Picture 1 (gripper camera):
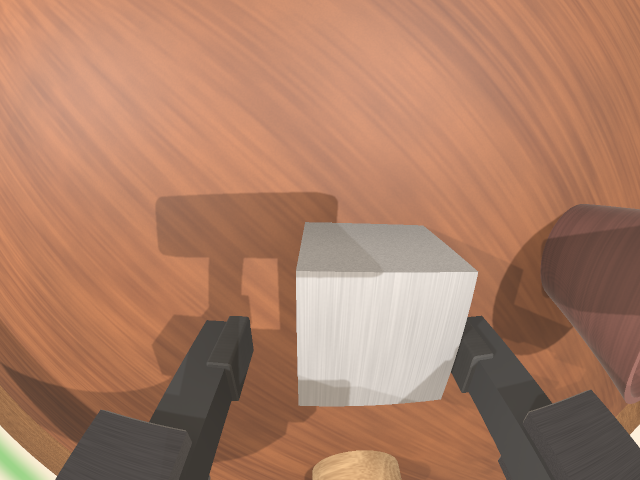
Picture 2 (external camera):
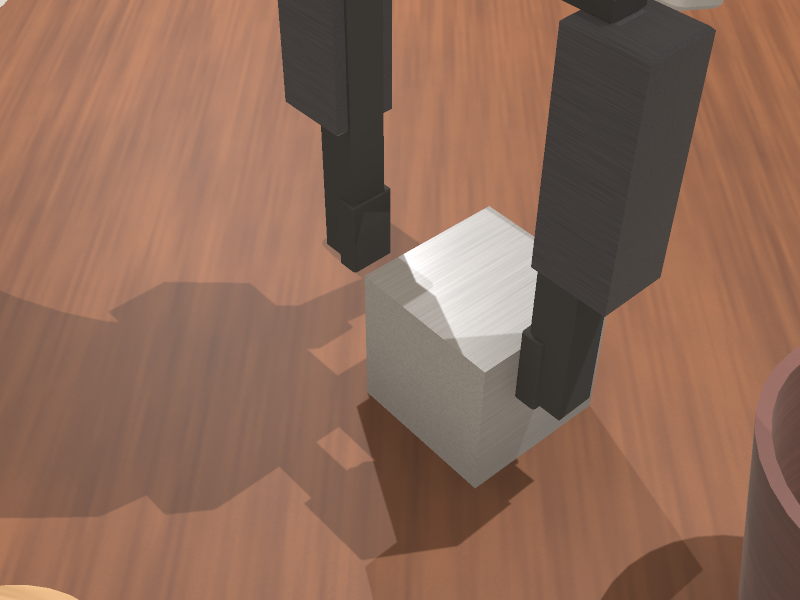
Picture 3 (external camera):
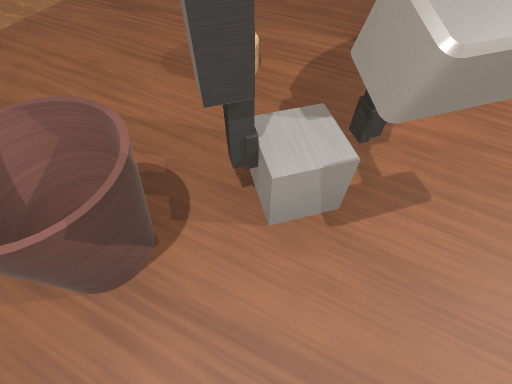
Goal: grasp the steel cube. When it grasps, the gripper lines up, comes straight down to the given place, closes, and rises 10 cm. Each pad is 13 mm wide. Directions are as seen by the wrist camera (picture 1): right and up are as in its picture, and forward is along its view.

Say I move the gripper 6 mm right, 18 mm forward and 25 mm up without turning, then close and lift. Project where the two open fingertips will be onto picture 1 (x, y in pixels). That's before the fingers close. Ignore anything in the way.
[273, 261] and [439, 259]

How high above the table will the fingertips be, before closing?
9 mm

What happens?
It's held firmly, and lifts cleanly.

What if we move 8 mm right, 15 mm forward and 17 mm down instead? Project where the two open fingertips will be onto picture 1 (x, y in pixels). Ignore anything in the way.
[281, 361] and [440, 355]

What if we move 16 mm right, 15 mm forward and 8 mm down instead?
[299, 342] and [458, 335]

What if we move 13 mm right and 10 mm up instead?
[288, 307] and [473, 301]
